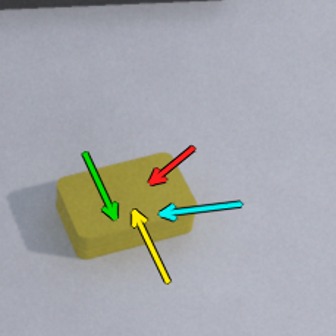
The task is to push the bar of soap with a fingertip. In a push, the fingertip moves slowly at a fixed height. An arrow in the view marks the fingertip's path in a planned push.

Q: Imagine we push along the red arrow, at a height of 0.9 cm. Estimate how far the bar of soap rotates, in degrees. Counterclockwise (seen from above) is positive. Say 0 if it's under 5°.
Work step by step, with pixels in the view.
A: The push goes from [192, 148] to [151, 182].
In the view, it goes mostly left.
The center of mass is at [124, 205].
The push's line passes through the center of mass.
Pushing left, through the center of mass, slides it with almost no turn.
Answer: 0
